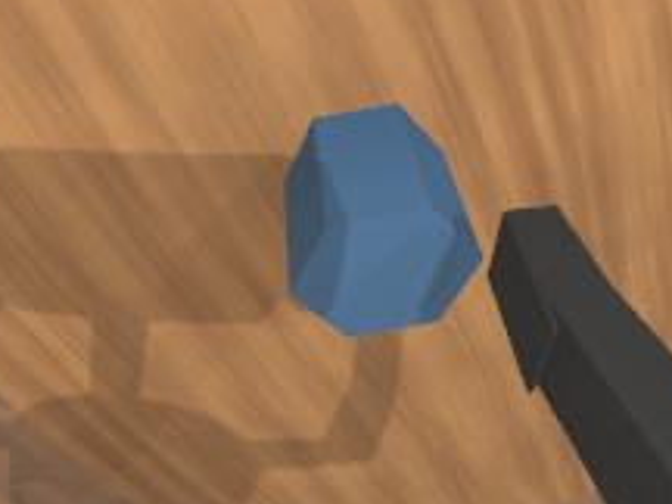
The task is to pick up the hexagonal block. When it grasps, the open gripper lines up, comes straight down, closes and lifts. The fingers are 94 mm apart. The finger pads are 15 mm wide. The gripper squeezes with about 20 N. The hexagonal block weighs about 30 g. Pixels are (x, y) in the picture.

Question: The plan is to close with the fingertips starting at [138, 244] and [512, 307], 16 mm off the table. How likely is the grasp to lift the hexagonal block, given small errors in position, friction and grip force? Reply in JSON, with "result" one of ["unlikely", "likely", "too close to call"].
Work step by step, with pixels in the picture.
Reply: Way in: clear.
The fingers overlap it by 20 mm from their tips.
They only catch its edge, so the first finger pushes it aside.
Answer: {"result": "unlikely"}
